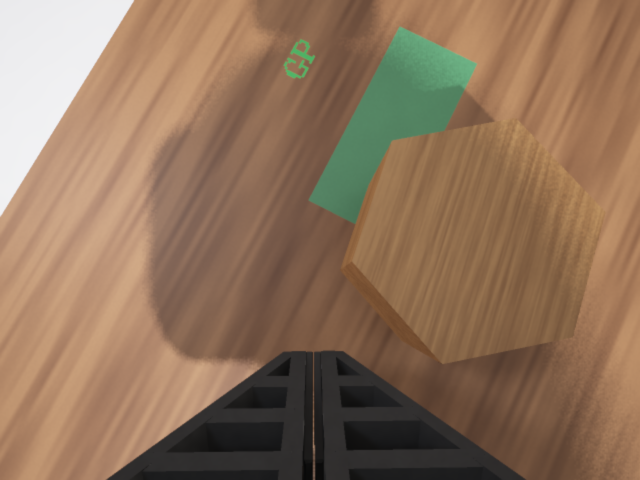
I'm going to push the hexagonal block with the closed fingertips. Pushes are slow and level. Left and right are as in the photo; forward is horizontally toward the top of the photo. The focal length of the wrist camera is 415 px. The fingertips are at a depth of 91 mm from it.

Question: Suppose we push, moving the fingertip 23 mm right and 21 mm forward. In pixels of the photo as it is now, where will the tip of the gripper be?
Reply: (416, 284)

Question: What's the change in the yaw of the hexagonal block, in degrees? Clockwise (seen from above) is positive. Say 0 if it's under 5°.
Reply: 0

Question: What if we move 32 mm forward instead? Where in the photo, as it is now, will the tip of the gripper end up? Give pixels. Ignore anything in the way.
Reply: (313, 232)

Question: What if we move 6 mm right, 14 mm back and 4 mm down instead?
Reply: (339, 440)
